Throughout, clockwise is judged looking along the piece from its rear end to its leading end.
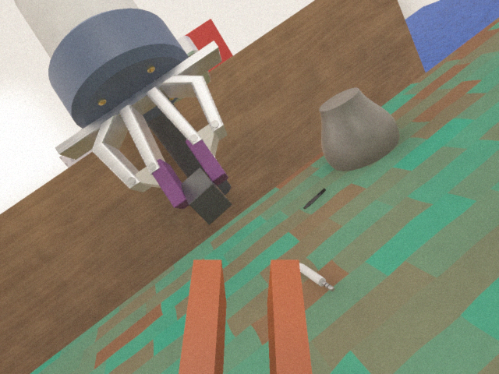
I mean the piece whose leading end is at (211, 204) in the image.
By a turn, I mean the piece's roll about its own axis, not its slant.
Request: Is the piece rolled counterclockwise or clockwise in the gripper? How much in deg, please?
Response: Clockwise, 6 degrees

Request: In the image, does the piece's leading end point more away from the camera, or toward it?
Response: Toward
